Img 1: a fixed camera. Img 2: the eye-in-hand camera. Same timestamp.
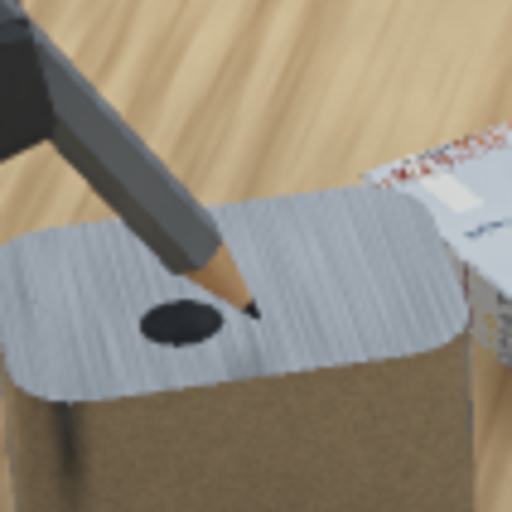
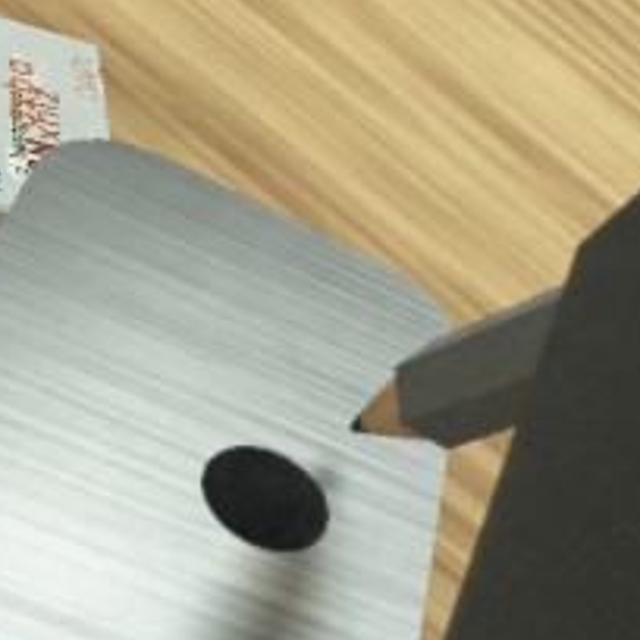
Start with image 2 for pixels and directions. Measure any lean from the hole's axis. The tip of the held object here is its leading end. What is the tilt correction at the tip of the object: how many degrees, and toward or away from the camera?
27.8° toward the camera
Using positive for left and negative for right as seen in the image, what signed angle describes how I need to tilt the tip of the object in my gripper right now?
-15.1°
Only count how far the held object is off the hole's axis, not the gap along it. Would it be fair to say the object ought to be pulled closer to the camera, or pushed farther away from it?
pulled
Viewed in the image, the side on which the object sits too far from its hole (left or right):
Right
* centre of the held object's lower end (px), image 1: (258, 317)
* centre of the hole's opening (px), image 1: (181, 323)
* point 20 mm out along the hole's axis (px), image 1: (170, 209)
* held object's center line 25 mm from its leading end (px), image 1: (167, 219)
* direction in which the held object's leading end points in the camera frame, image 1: [0.47, 0.52, 0.71]
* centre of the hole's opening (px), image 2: (266, 497)
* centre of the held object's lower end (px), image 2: (354, 427)
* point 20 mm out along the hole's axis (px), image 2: (363, 355)
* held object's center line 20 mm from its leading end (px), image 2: (452, 389)
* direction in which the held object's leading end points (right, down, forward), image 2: [-0.61, 0.23, 0.76]
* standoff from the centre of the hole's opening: 3 mm
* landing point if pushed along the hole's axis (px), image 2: (341, 446)
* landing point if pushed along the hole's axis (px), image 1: (259, 333)
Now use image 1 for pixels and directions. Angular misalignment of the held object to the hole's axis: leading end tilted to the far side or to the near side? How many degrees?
13.3 degrees to the far side
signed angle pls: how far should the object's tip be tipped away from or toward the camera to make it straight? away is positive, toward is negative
-13.3°
